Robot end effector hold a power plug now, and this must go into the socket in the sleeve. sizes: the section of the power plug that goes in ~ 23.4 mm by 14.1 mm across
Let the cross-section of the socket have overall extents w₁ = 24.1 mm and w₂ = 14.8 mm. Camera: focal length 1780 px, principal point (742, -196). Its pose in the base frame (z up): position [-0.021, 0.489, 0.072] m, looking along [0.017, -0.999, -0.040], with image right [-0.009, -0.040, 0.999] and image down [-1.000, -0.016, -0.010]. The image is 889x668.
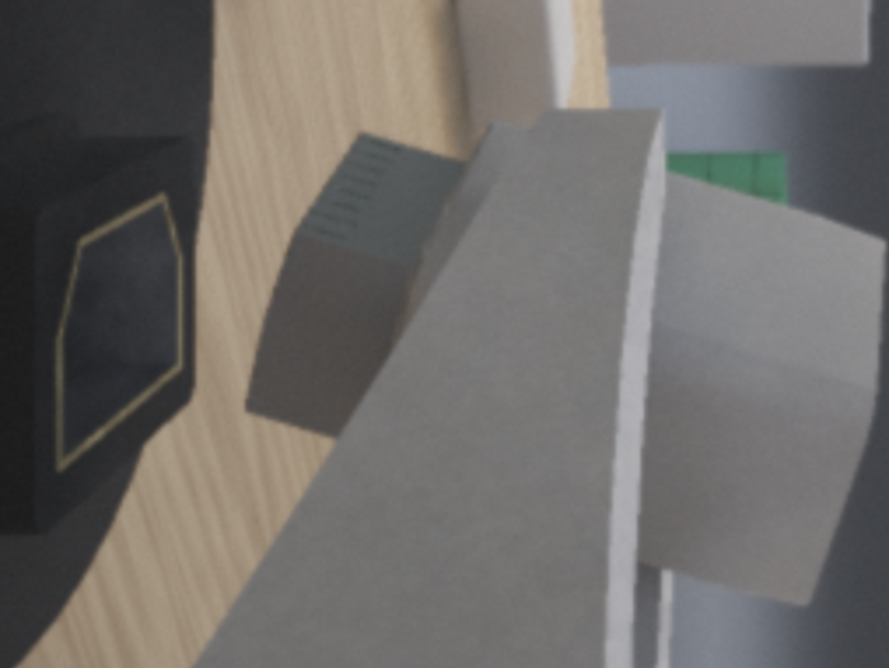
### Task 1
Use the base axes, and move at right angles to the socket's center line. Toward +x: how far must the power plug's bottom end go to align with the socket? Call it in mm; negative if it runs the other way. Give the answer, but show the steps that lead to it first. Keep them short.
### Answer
Move toward the bottom of the picture ≈ 4.9 mm, along [-0.97, 0.24, 0.00]
Move further from the camera ≈ -1.4 mm, along [-0.24, -0.97, 0.00]
x: 4.9 × -0.97 + -1.4 × -0.24 = -4.4 mm
Answer: -4.4

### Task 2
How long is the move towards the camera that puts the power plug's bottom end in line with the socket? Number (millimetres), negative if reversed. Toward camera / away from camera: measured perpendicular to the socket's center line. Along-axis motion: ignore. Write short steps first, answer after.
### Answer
Tip at (311, 252), socket at (124, 315)
Gap along the axis ≈ 14.4 mm
Pushed straight in, it lands at (136, 252)
Its miss has a component of 6.5 px further from the camera
Scale that way ≈ 4.62 px/mm
Offset = 6.5 / 4.62 = 1.4 mm
Answer: 1.4

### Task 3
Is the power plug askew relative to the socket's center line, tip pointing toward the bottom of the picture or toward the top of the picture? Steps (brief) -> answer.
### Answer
Tip at (311, 252)
30 mm back along its center line: (666, 358)
If it were straight, that would be at (680, 252)
The difference has a component of 107.0 px toward the bottom of the picture
At about 12.89 px/mm, that's 107.0 / 12.89 = 8.3 mm
Its tail end leans asin(8.3 / 30) = 16° that way, so its tip points toward the top of the picture
Answer: Up

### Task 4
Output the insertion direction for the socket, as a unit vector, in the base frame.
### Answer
[0.00, 0.00, -1.00]

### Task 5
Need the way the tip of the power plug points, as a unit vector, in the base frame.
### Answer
[0.29, 0.02, -0.96]

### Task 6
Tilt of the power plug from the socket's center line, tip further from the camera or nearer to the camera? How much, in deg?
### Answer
Nearer, 5°

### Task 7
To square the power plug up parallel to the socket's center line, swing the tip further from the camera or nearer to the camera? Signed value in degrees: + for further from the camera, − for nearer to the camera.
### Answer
5

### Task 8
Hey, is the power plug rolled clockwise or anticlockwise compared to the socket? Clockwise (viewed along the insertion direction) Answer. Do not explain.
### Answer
Anticlockwise

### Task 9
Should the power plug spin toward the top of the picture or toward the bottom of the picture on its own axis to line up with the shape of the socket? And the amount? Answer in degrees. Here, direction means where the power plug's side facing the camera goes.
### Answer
Up, 19°
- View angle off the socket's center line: 69°
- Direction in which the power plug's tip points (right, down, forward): [-0.96, -0.28, 0.02]
